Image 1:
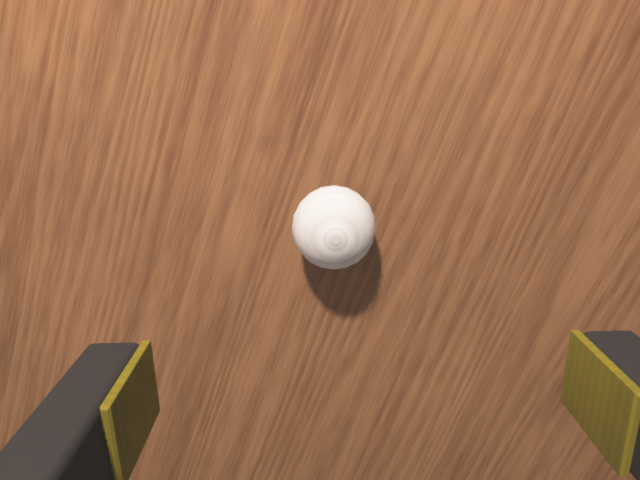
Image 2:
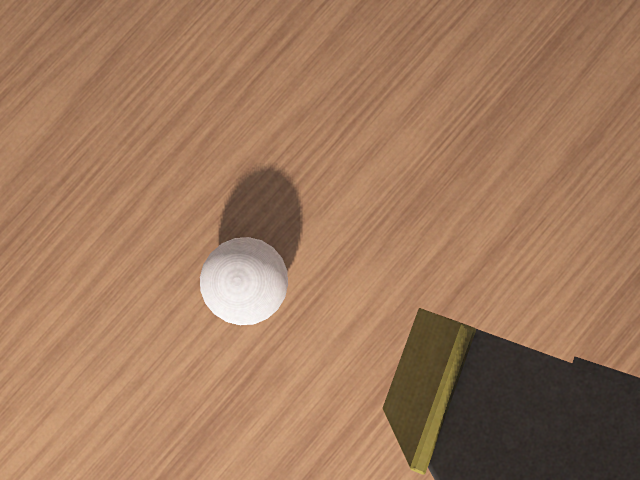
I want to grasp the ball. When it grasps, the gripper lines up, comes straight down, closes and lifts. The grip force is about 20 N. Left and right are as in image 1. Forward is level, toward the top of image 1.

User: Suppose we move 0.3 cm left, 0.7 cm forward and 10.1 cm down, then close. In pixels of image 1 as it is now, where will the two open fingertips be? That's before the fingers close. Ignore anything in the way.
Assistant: [217, 227] and [447, 221]

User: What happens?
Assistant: It's held firmly, and lifts cleanly.
